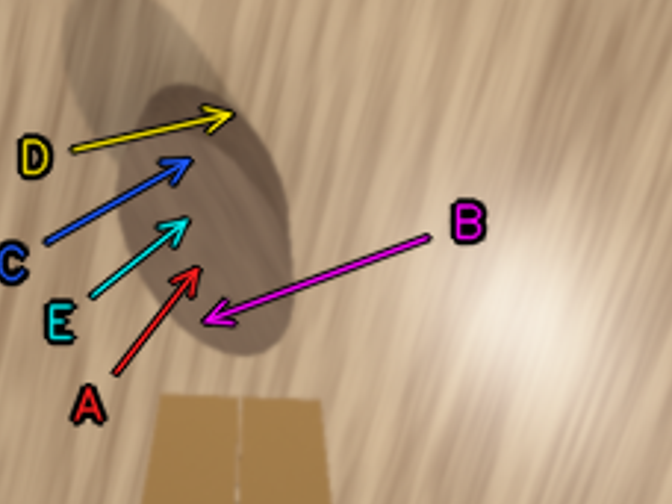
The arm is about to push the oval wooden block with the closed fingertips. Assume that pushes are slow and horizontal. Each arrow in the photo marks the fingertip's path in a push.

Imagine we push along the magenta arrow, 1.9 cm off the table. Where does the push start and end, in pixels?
From (427, 237) to (207, 320)

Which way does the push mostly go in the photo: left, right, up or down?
left

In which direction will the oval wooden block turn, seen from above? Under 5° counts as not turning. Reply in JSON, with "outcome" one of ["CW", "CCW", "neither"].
{"outcome": "CW"}
